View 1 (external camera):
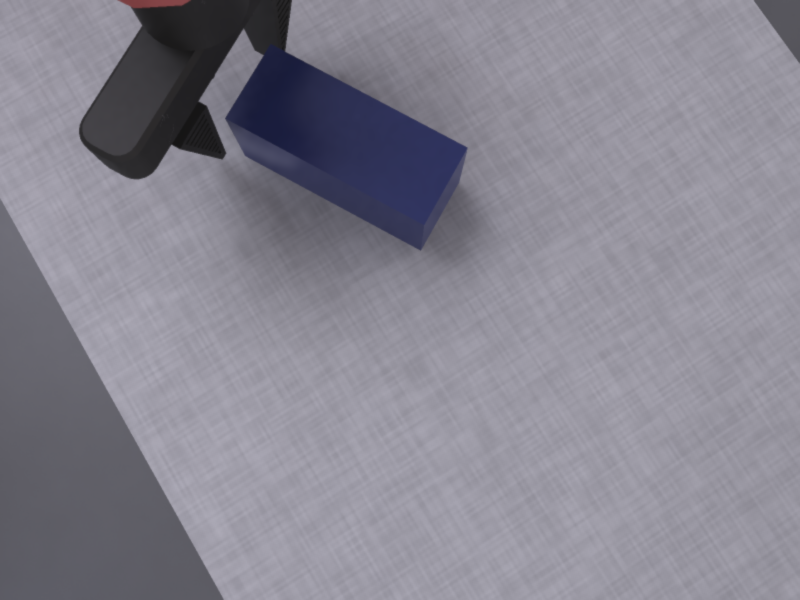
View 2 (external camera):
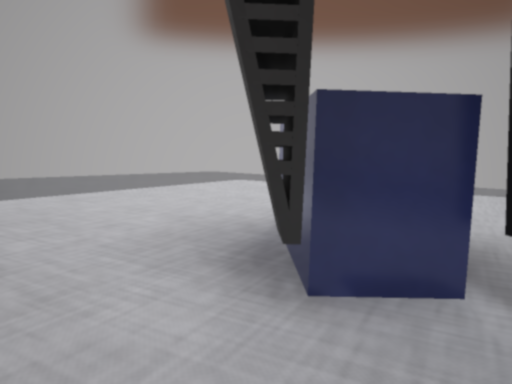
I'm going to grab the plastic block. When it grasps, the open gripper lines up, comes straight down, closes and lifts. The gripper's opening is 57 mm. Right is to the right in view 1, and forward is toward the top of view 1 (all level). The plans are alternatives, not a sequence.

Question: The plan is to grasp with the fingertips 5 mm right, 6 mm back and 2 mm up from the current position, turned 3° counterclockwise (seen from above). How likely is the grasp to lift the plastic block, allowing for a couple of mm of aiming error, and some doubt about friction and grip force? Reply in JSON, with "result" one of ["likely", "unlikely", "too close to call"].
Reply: {"result": "likely"}

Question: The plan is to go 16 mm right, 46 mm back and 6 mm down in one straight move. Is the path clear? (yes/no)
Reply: no

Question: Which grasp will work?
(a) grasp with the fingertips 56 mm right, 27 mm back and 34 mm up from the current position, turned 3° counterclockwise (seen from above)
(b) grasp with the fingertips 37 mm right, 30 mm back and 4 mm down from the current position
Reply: (a)

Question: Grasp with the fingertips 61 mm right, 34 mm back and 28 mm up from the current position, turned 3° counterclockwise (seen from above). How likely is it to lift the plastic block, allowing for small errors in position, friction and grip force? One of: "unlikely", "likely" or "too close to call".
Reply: likely

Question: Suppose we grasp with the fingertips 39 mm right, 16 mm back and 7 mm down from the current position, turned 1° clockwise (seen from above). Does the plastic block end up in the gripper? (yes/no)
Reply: yes

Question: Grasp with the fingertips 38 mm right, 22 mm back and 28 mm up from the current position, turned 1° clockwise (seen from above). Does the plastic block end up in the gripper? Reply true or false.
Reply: true

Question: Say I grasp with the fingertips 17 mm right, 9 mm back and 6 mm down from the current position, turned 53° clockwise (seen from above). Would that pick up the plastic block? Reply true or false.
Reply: false

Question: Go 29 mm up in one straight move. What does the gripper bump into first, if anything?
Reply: Nothing

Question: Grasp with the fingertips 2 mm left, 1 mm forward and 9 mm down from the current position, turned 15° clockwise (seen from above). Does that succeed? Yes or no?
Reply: No

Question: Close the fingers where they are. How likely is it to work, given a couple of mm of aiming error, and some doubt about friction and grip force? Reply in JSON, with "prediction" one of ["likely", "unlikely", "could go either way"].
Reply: {"prediction": "could go either way"}
